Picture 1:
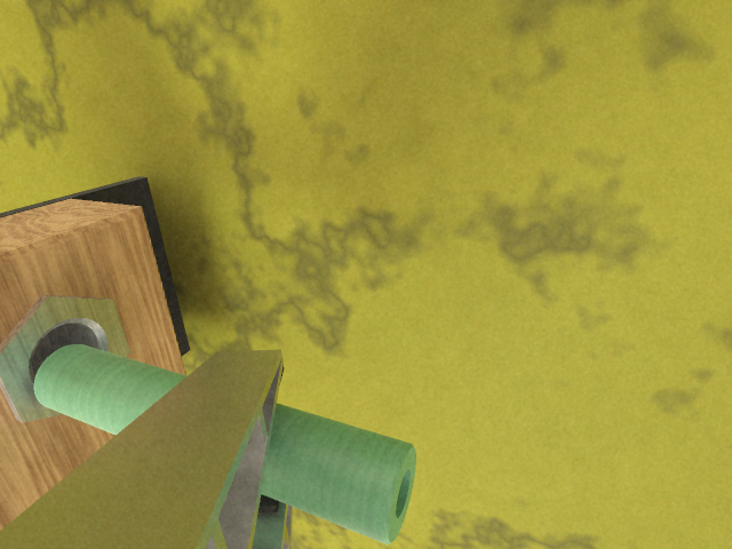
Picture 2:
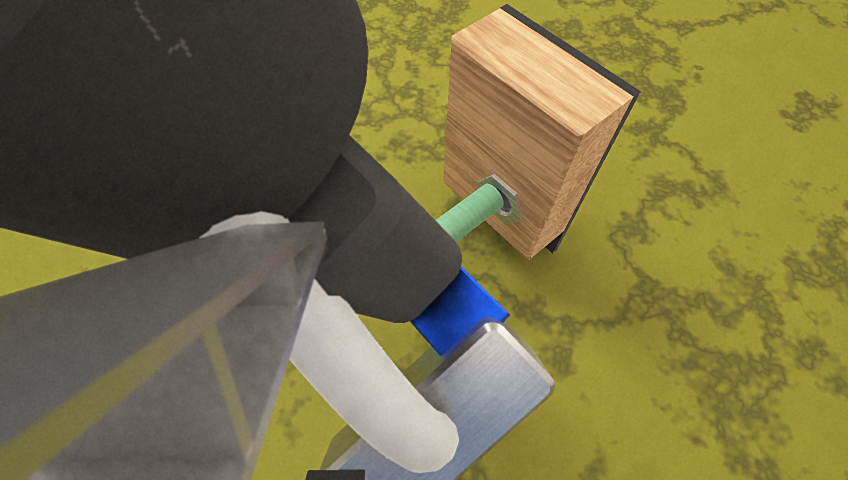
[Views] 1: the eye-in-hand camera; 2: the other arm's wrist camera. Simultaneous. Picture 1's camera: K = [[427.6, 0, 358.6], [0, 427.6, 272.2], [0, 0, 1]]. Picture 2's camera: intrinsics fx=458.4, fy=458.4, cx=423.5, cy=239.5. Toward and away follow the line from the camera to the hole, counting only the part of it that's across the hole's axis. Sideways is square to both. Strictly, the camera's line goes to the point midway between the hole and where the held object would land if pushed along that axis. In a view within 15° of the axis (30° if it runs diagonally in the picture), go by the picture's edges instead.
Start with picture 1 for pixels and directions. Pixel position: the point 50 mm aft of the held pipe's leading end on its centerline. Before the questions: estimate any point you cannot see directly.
(261, 443)
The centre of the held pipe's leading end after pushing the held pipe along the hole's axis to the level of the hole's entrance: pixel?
(64, 374)
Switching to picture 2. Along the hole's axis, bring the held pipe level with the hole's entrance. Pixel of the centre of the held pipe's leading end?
(495, 194)
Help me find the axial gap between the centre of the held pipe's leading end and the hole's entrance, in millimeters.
1.4 mm
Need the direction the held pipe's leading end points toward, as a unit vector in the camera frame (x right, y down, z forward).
[0.76, -0.56, 0.32]
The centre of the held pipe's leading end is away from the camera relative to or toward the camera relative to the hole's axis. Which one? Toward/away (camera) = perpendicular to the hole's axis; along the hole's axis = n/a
toward
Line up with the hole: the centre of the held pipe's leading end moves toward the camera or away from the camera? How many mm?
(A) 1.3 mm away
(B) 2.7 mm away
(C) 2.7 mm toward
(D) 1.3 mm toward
A
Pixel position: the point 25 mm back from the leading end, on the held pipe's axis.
(454, 224)
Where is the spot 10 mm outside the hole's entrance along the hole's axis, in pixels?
(484, 212)
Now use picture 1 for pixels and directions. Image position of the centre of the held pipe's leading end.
(69, 376)
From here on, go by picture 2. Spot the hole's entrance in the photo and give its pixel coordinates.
(498, 201)
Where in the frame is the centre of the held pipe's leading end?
(493, 196)
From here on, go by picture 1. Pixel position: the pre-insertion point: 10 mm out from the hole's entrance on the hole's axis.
(103, 366)
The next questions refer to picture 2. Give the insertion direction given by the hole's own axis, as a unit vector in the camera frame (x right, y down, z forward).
[0.76, -0.56, 0.32]
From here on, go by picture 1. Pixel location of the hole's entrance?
(71, 356)
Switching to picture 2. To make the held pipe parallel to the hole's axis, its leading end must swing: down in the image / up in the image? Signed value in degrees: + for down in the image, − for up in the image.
0.0
